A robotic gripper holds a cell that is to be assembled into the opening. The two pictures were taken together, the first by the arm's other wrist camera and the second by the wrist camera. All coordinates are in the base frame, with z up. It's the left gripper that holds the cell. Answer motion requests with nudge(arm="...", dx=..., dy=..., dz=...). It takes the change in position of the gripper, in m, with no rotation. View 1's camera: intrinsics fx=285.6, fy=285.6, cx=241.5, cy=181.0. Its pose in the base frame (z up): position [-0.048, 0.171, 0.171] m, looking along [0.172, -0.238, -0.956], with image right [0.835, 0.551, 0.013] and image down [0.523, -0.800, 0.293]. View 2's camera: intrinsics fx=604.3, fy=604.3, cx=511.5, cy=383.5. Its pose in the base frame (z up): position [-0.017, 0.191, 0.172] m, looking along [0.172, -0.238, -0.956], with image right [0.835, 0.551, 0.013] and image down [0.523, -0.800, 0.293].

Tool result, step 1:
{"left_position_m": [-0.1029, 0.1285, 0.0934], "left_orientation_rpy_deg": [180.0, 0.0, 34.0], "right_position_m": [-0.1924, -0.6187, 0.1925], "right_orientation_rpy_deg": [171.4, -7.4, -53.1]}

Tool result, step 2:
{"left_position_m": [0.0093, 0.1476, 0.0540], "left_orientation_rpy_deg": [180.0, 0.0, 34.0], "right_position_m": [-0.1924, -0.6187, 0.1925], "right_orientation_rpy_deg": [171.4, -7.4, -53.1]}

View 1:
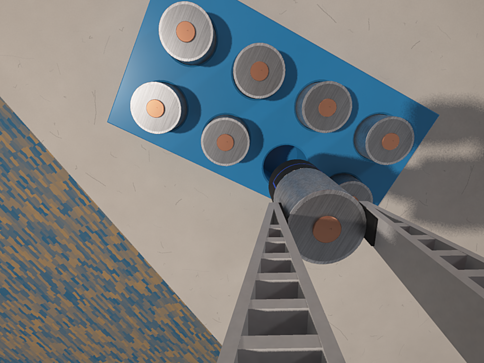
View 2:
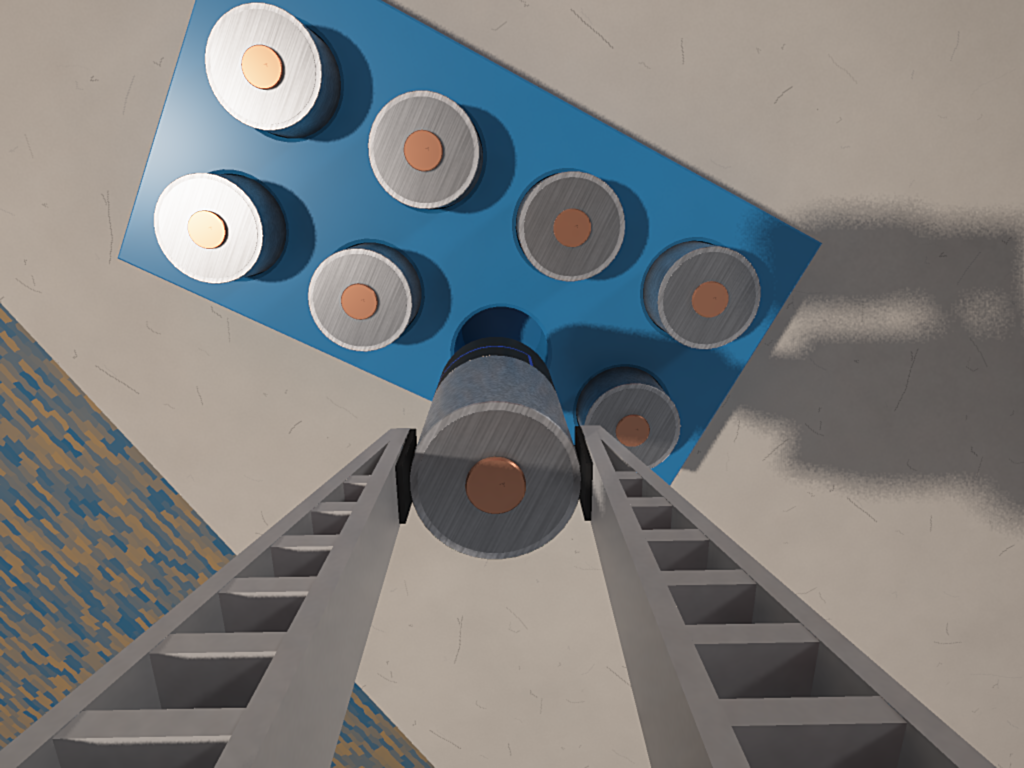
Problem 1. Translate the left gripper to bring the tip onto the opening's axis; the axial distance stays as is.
nudge(arm="left", dx=0.0011, dy=0.0008, dz=0.0000)
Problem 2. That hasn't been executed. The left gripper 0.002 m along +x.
nudge(arm="left", dx=0.0020, dy=0.0000, dz=0.0000)
